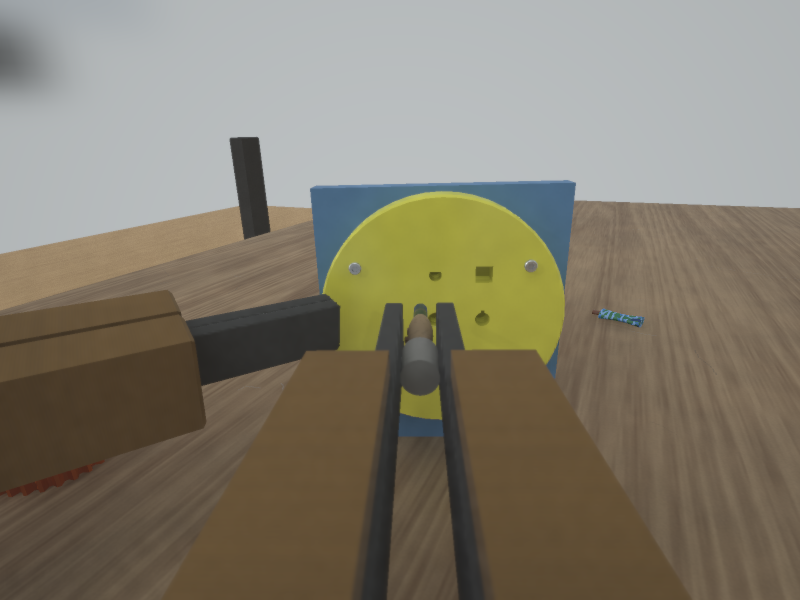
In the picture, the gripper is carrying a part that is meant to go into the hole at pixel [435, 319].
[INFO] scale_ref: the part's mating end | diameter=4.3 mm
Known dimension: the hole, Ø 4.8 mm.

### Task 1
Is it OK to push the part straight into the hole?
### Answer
Not yet. Move the part 5 mm right and 8 mm away from the camera. Then slide it straight in.
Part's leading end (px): (420, 309)
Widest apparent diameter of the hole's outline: 14 px
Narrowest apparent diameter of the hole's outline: 13 px
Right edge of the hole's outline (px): (442, 319)
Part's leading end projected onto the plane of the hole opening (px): (420, 299)
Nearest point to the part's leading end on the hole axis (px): (436, 330)
